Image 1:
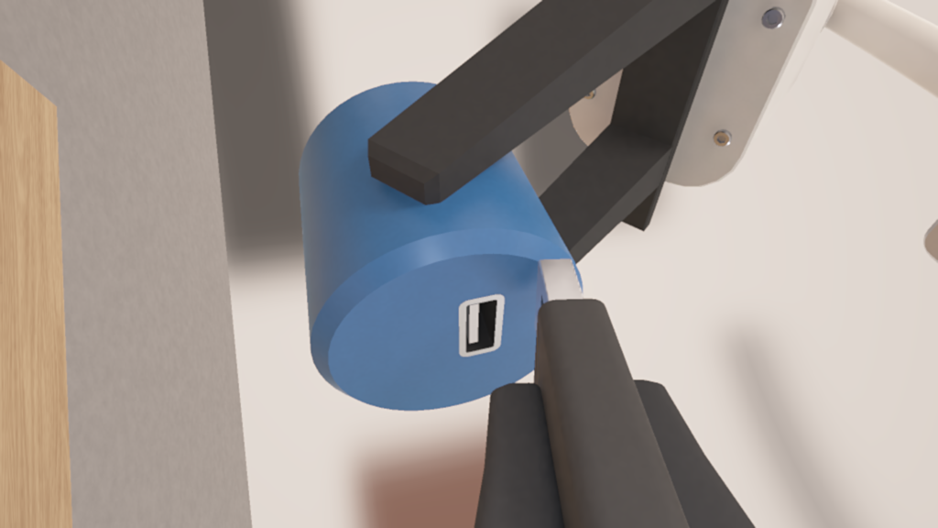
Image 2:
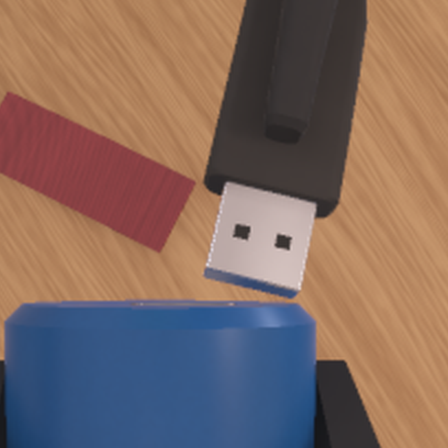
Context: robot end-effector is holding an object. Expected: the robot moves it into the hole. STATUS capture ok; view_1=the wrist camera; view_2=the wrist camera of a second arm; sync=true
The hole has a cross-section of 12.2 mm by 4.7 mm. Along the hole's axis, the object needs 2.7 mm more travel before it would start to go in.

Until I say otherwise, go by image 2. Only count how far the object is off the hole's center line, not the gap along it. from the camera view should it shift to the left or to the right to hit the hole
to the left
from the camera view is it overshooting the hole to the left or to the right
to the right
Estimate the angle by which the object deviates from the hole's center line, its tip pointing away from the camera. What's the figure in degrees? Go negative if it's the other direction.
-15.5
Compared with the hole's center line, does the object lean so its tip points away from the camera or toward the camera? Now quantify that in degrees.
Toward, 15.5°
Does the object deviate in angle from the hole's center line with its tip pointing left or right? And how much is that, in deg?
Left, 12.3°
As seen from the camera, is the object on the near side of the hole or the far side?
near
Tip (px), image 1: (551, 294)
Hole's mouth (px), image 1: (480, 327)
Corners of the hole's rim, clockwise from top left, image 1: (465, 305), (497, 298), (494, 346), (465, 353)
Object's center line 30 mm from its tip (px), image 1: (599, 489)
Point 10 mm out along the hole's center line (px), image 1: (500, 383)
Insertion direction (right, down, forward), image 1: [-0.26, -0.70, 0.66]
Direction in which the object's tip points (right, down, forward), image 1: [-0.01, -0.55, 0.83]
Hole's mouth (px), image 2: (183, 304)
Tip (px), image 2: (250, 284)
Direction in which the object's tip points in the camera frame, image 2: [-0.23, 0.95, -0.20]
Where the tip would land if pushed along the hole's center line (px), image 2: (250, 306)
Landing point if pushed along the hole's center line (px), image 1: (545, 280)
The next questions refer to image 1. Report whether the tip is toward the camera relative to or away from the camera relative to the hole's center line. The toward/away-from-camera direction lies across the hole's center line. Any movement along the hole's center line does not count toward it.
Toward
